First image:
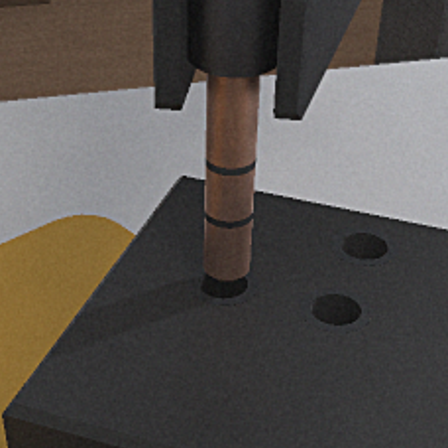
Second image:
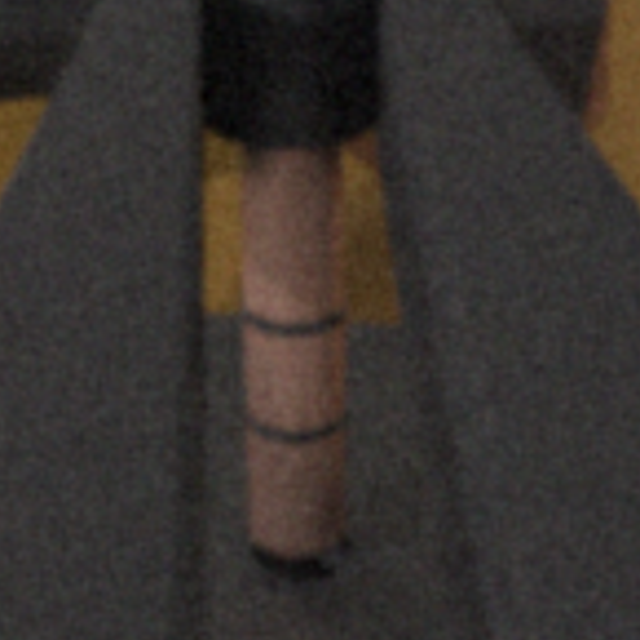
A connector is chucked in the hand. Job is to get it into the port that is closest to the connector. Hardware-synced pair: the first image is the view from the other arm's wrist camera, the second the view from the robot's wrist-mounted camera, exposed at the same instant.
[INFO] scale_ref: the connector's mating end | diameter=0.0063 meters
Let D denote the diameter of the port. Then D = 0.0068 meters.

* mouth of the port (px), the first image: [223, 283]
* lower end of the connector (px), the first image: [226, 272]
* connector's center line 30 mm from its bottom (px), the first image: [234, 56]
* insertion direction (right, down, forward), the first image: [-0.01, 0.70, 0.71]
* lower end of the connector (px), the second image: [298, 539]
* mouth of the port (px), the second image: [303, 551]
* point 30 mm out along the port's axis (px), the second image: [295, 130]
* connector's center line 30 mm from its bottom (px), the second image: [291, 114]
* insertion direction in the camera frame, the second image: [0.02, 0.92, 0.39]
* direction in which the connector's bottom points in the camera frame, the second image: [0.02, 0.92, 0.39]
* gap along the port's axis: 1.4 mm
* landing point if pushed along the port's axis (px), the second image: [299, 557]
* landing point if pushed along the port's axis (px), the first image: [226, 280]
